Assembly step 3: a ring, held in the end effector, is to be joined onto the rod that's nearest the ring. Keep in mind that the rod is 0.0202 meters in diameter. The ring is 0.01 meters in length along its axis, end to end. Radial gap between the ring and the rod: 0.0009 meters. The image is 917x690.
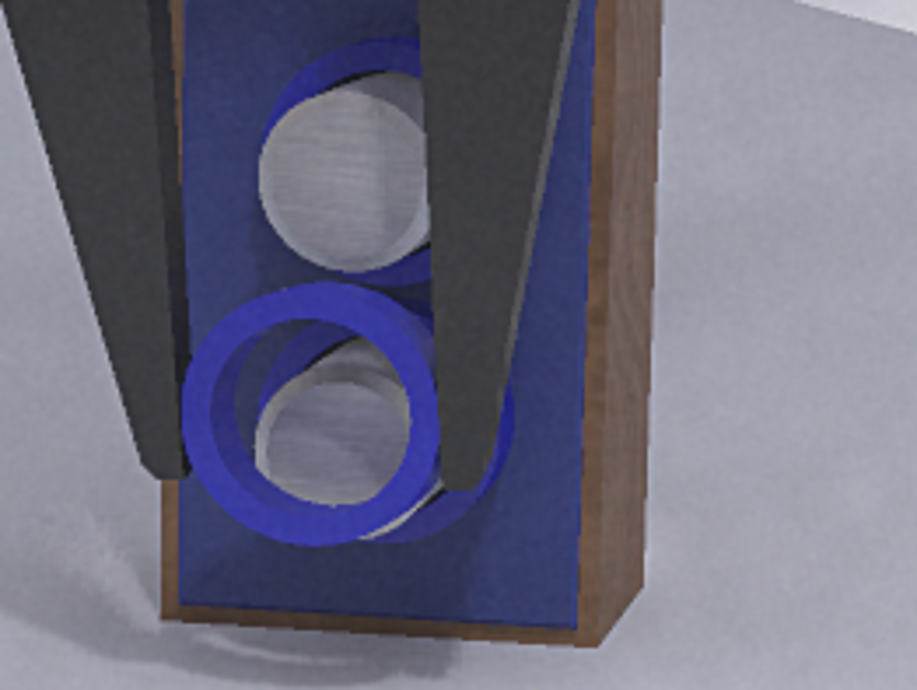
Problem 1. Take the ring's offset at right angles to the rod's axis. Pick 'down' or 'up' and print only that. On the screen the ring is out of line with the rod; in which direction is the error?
up
